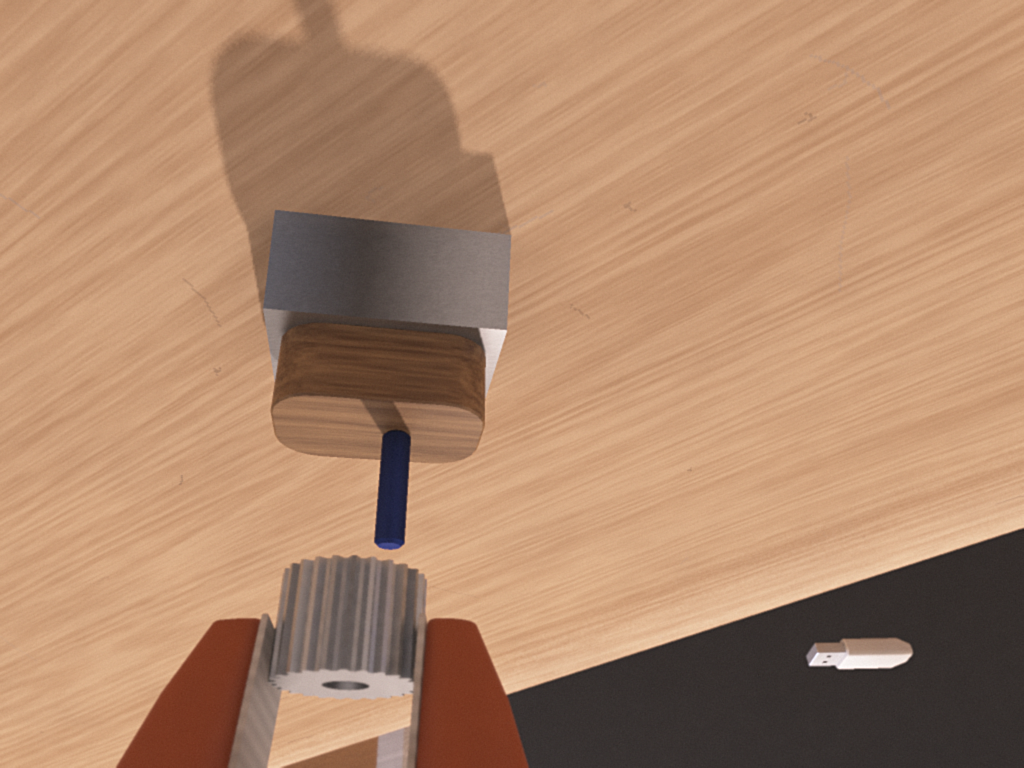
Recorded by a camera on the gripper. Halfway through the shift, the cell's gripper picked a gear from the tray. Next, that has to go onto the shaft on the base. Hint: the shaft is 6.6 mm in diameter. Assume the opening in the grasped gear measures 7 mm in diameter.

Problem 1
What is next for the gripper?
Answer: Swing the gear's rear end 2° farther from the camera, pivoting on its leading end. Move the gear 0.0055 m right and 0.0436 m farther from the camera. Then slide it straight on.
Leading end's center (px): [355, 578]
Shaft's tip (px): [389, 546]
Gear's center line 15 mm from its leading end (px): [346, 678]
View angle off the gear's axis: 73°
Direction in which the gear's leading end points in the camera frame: [0.00, -0.86, 0.51]
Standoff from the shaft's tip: 0.0189 m
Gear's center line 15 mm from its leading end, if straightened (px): [347, 678]
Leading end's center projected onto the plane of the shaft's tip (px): [365, 466]
